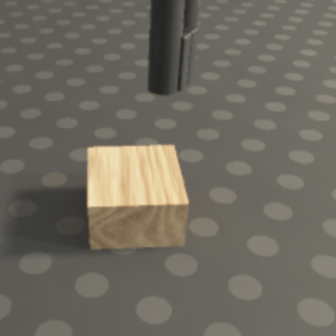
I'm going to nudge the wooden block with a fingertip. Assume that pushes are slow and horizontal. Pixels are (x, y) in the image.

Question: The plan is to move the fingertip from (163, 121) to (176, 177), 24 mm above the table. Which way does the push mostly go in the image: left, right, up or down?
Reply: down

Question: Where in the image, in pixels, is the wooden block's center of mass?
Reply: (134, 194)

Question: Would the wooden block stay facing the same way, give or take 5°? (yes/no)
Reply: no
